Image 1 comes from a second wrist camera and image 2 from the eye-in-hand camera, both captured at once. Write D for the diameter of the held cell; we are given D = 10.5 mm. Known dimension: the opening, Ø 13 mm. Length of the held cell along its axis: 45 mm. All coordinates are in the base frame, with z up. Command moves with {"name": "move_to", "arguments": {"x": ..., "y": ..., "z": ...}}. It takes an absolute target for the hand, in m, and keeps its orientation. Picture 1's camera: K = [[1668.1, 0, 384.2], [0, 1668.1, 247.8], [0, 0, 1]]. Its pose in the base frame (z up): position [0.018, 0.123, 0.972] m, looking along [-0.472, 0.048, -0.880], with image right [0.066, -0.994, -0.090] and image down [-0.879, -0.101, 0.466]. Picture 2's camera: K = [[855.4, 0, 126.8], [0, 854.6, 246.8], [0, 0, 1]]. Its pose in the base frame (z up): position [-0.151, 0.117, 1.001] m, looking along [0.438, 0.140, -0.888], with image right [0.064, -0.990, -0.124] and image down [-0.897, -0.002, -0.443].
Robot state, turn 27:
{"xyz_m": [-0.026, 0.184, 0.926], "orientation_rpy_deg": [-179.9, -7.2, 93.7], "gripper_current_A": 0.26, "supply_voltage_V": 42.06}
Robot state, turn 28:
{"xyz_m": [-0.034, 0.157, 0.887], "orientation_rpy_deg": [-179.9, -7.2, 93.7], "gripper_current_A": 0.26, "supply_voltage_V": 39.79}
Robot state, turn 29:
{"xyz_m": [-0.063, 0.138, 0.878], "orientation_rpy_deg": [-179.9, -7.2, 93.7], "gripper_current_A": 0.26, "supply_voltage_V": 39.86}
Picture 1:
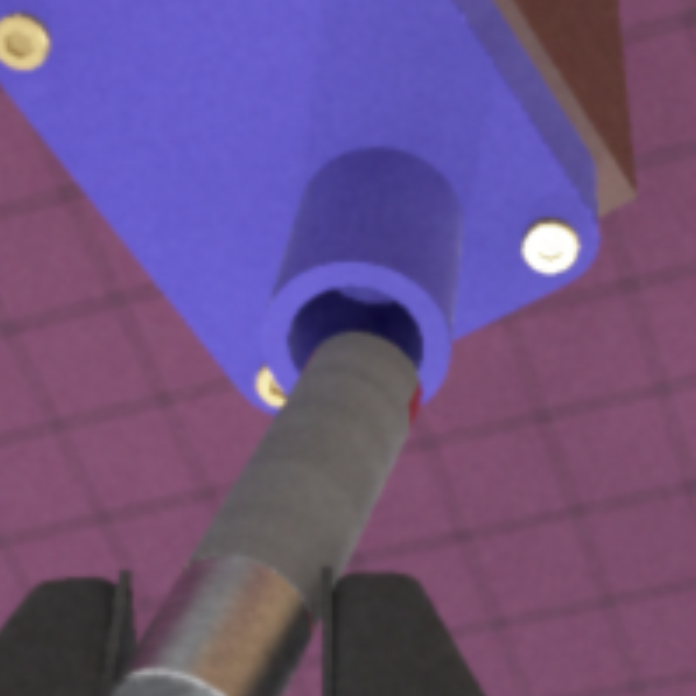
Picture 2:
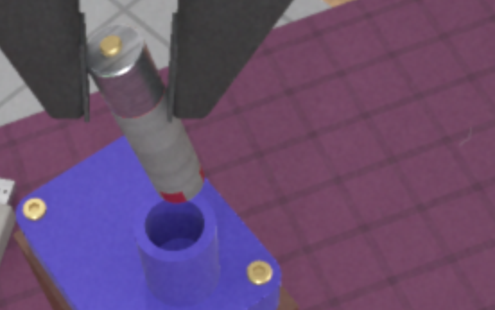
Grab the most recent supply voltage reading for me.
39.86 V
